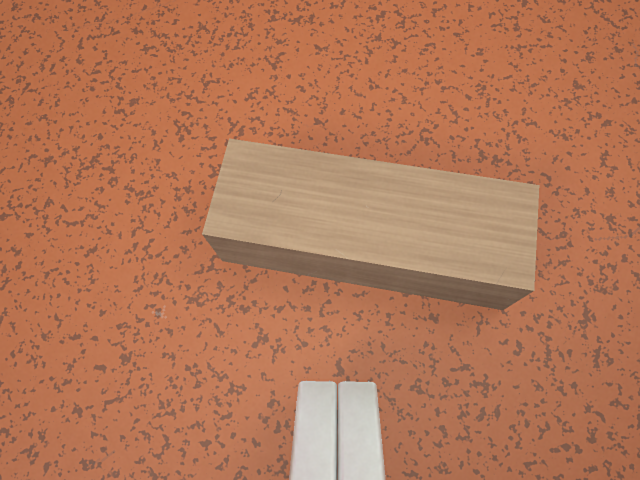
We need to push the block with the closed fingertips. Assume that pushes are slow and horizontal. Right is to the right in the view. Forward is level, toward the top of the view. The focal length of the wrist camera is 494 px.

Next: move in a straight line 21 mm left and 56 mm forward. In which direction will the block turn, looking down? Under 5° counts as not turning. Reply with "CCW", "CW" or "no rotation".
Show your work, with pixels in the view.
The push goes from (337, 409) to (261, 204).
In the view, it goes mostly up.
The center of mass is at (368, 226).
The push's line passes left of the center of mass.
Pushing up, left of the center of mass, turns it clockwise.
Answer: CW
